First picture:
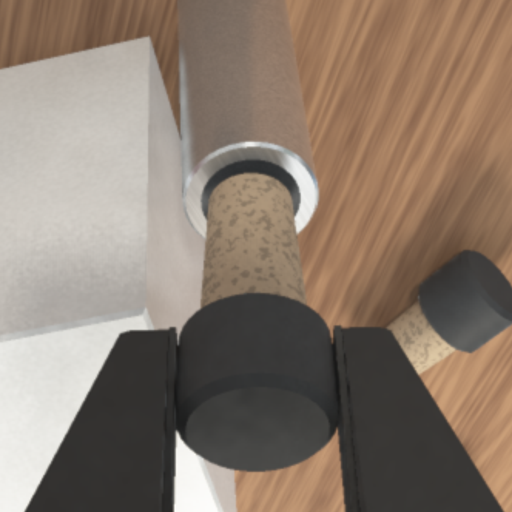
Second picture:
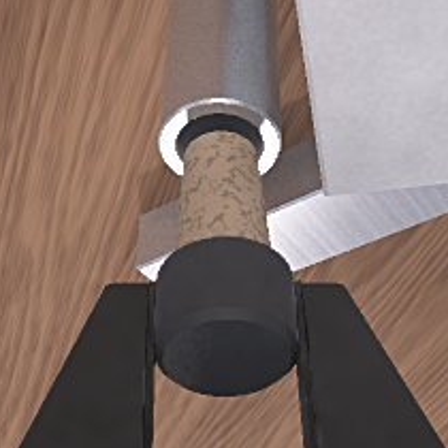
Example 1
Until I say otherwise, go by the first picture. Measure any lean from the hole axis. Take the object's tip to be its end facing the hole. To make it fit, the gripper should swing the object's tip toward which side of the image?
Left
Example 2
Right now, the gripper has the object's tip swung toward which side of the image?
Right
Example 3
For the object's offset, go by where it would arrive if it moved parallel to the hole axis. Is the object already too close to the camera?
Yes
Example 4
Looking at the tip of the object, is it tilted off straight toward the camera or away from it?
Toward
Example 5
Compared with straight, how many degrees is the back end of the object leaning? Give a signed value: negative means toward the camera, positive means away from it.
+4.7°
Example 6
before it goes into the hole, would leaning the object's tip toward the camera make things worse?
yes
